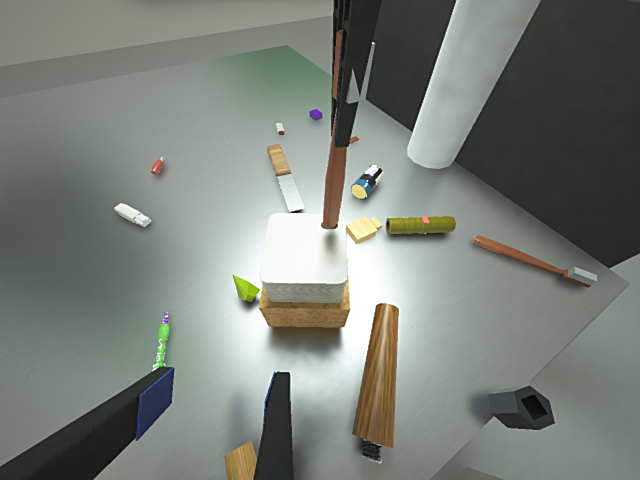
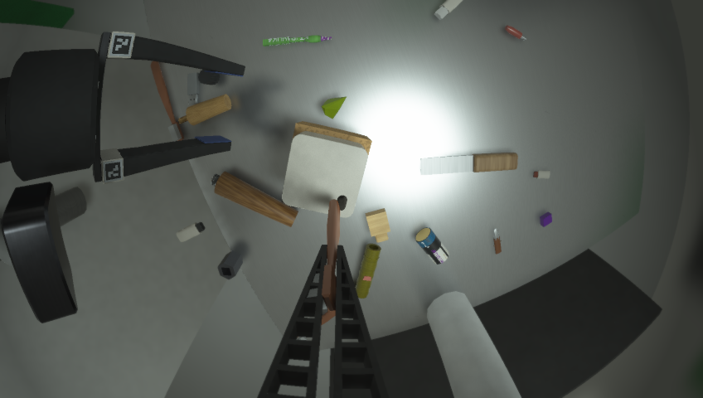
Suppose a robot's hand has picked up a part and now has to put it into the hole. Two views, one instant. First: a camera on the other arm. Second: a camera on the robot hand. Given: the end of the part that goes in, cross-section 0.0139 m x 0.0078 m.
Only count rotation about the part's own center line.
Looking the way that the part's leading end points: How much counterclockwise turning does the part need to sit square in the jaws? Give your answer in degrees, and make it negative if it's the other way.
-17
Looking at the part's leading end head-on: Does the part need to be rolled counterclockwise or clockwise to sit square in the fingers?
Counterclockwise
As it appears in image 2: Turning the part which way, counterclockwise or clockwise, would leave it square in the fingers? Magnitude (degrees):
17° clockwise
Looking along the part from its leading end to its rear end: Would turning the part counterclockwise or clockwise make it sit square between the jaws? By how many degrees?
17° counterclockwise
